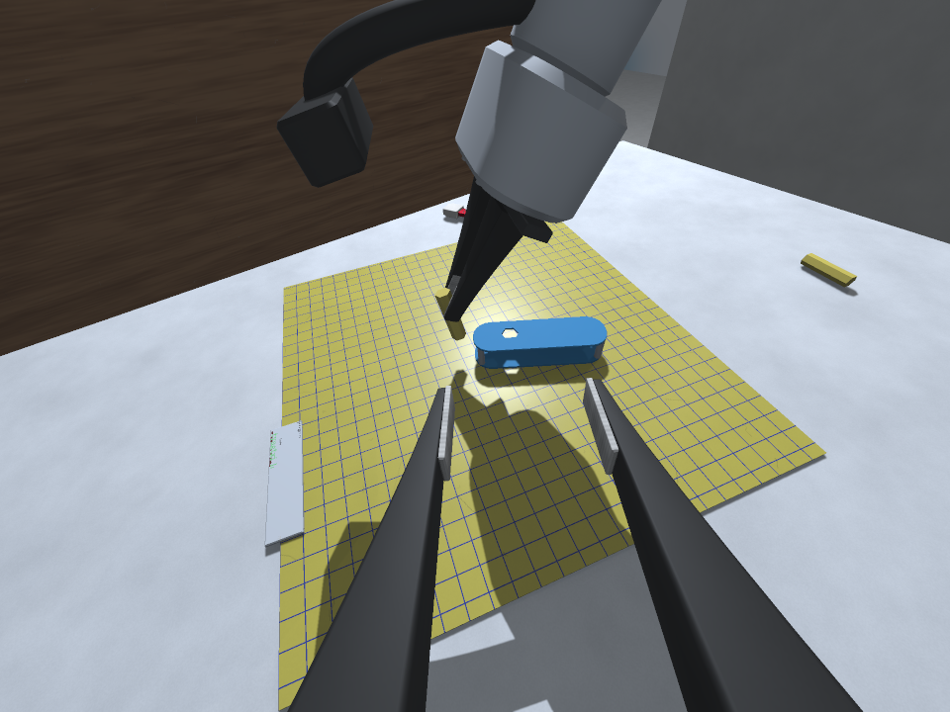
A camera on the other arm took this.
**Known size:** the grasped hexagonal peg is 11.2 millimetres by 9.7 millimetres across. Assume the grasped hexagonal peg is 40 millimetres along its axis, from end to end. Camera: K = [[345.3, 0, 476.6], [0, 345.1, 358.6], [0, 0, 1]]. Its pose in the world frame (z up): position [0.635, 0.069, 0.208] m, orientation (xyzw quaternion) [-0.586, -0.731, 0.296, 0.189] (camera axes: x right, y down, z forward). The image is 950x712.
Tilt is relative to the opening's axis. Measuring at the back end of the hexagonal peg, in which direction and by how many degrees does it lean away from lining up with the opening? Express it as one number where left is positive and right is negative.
+10°
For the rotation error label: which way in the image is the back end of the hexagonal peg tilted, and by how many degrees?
Left, 10°
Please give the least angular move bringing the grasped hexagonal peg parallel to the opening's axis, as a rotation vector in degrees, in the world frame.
[-11, 2, 0]
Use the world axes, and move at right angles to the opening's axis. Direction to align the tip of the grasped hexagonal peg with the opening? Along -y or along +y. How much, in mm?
+y, 36.8 mm
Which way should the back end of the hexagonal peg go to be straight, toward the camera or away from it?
Toward the camera, by 5°.
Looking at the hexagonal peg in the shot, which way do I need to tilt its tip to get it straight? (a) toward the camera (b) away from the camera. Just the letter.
b
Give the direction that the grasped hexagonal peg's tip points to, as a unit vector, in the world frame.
[0.03, 0.19, -0.98]
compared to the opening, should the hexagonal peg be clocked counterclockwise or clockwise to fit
clockwise
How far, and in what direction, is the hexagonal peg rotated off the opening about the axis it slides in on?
13 degrees counterclockwise
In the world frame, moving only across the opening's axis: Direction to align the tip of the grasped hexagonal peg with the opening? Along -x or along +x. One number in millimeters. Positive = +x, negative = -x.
-11.2
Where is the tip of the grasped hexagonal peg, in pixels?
(459, 335)
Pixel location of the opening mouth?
(509, 333)
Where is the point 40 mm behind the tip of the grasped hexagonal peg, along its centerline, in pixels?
(442, 292)
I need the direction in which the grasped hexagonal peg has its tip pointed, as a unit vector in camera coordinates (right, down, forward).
[0.25, 0.69, 0.68]
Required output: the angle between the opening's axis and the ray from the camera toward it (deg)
45°
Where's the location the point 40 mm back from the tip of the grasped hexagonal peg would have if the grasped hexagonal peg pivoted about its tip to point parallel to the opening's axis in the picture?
(452, 293)
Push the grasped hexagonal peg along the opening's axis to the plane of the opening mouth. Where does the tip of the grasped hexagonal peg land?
(459, 337)
